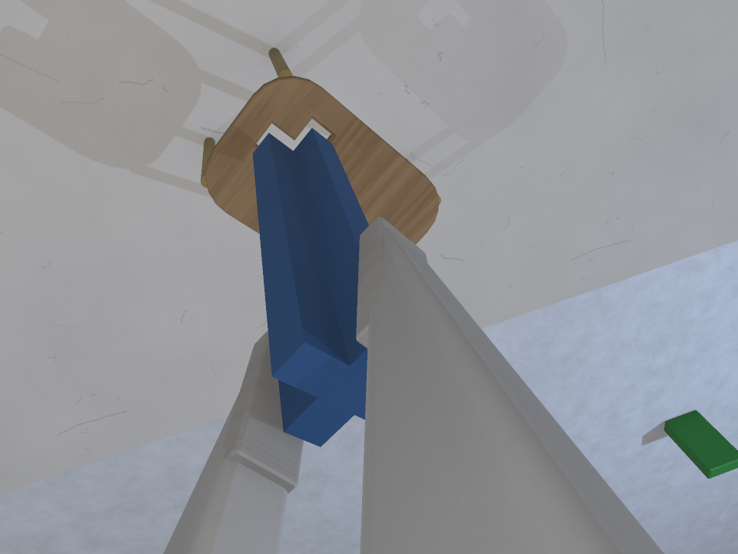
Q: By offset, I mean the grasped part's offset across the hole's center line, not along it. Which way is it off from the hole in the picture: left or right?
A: Left
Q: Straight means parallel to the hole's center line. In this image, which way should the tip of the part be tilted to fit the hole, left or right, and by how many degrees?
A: Left, 2 degrees
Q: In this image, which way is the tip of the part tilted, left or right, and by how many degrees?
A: Right, 2 degrees
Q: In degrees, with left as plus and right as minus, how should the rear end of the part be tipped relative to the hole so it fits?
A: -2°
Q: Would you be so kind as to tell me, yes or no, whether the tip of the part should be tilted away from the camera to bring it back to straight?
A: Yes
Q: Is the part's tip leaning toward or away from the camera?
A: It's leaning toward the camera.
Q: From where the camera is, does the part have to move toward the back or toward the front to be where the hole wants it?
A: back
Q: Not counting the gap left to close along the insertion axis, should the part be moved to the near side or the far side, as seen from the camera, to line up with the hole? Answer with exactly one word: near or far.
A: far
